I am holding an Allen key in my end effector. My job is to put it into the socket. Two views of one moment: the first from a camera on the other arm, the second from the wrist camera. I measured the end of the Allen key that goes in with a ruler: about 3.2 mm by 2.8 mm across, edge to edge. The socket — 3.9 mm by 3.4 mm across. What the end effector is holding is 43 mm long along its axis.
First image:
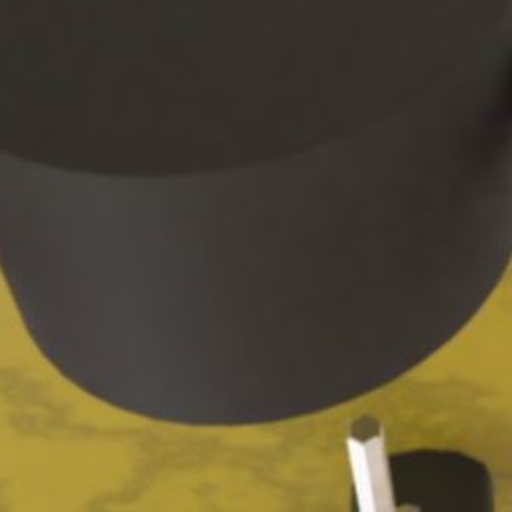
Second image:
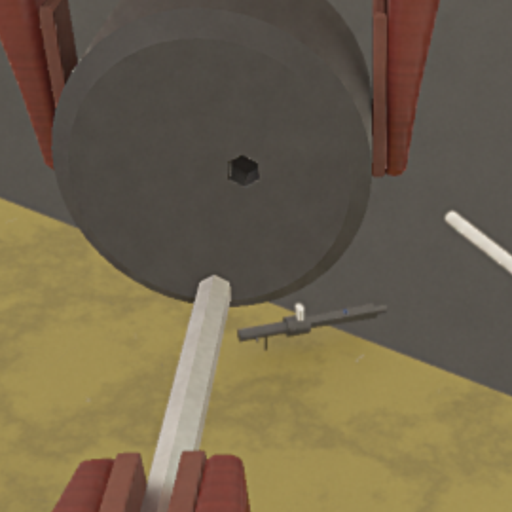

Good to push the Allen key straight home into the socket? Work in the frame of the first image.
Yes. It's lined up and straight, so guide it straight in.
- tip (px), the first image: (364, 428)
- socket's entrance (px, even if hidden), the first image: (329, 223)
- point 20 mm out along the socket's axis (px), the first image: (356, 381)
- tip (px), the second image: (215, 289)
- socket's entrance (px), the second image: (243, 171)
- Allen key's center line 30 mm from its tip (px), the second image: (167, 494)
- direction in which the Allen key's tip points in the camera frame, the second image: [-0.02, -0.60, 0.80]
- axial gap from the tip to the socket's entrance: 27 mm
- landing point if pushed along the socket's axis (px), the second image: (243, 171)
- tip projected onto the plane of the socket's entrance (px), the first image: (329, 223)
